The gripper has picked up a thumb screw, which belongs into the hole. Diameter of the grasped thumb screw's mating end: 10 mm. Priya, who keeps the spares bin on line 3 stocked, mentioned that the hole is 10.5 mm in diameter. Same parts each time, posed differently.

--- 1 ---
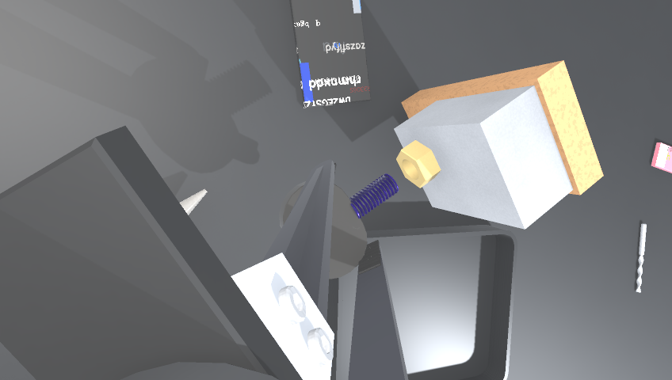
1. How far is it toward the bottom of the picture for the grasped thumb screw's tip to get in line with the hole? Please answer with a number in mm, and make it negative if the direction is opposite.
0
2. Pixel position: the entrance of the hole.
[410, 169]
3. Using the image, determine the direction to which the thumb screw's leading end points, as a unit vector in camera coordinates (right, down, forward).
[0.80, -0.54, 0.26]

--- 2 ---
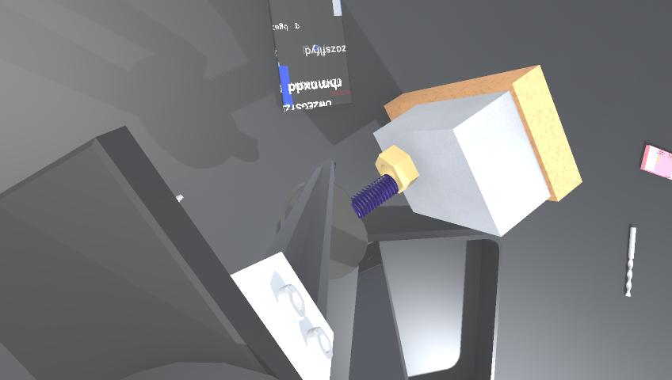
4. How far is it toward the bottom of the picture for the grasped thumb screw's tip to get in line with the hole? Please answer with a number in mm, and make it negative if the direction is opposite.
-4
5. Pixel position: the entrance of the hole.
[388, 174]
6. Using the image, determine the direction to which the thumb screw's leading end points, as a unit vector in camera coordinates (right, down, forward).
[0.79, -0.53, 0.30]

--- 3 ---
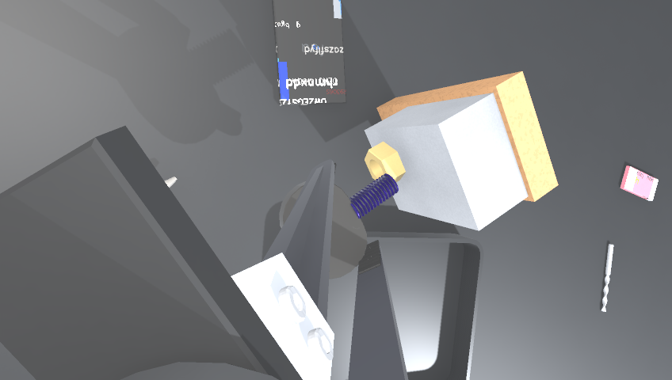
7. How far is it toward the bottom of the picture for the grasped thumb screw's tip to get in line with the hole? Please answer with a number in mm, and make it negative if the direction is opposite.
-8
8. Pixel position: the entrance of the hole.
[376, 169]
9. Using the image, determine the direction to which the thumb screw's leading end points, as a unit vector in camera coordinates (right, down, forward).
[0.80, -0.54, 0.26]
